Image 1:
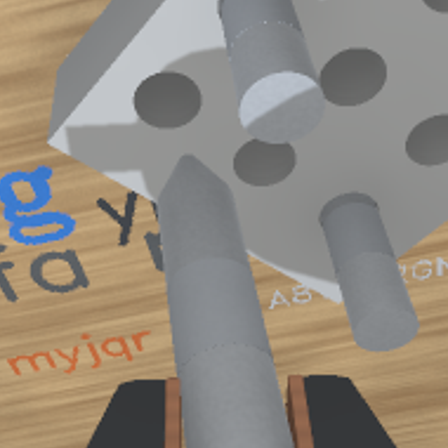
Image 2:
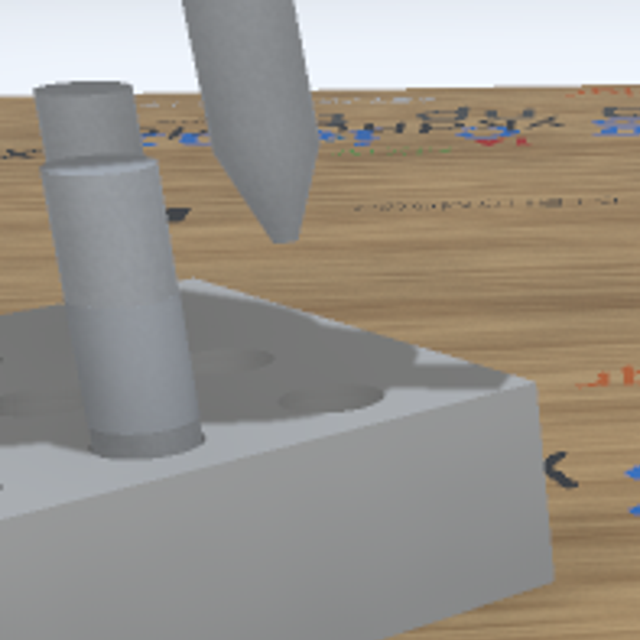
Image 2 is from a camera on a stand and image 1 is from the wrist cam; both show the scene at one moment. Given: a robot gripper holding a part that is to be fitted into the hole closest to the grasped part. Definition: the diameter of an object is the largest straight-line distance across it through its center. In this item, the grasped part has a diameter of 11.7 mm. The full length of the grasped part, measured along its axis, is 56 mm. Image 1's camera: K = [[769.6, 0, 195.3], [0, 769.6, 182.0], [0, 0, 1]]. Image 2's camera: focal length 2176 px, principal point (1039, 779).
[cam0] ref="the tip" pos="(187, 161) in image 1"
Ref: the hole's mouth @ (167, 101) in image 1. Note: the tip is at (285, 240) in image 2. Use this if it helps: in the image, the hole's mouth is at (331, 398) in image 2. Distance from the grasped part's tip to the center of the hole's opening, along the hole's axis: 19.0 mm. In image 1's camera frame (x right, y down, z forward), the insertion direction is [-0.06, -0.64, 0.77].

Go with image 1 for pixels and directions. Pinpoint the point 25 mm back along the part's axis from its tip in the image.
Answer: (207, 273)
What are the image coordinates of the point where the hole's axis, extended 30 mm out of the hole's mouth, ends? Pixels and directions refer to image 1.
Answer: (174, 212)
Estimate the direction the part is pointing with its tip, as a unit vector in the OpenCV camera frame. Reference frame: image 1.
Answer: [-0.12, -0.63, 0.76]
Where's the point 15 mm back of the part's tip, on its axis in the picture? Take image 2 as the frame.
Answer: (259, 106)
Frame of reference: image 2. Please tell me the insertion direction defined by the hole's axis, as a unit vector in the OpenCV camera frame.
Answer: [-0.01, 0.90, 0.45]
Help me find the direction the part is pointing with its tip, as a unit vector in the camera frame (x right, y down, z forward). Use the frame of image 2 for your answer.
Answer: [0.04, 0.90, 0.44]
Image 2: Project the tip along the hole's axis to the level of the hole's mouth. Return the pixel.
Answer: (307, 400)
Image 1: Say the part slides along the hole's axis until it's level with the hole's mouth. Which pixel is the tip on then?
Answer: (181, 96)
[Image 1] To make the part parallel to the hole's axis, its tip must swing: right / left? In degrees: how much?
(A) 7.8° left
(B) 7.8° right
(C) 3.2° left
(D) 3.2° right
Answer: D
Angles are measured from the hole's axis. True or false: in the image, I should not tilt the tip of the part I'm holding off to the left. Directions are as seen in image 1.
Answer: True
